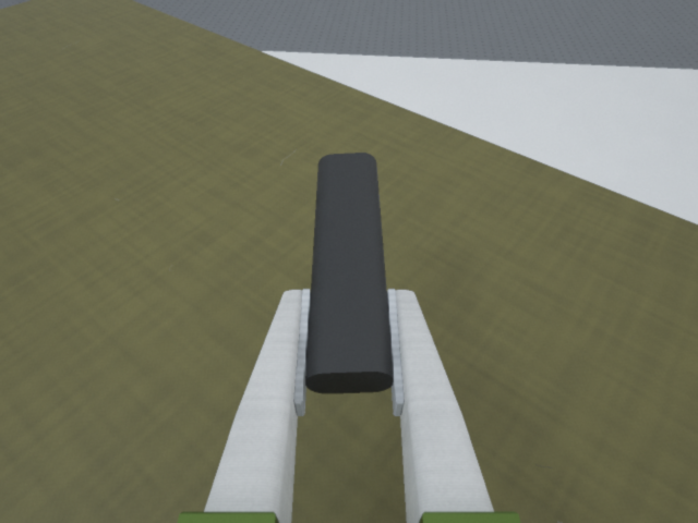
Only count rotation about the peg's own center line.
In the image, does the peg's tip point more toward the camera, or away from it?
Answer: away
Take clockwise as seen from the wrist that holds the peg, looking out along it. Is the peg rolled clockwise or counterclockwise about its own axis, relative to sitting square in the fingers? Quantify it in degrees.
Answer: counterclockwise, 3.2°
